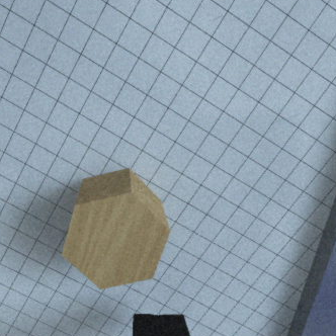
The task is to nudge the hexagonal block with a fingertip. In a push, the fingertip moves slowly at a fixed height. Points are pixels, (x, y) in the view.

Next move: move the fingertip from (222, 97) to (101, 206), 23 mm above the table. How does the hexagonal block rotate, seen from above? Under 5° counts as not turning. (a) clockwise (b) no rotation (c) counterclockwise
c
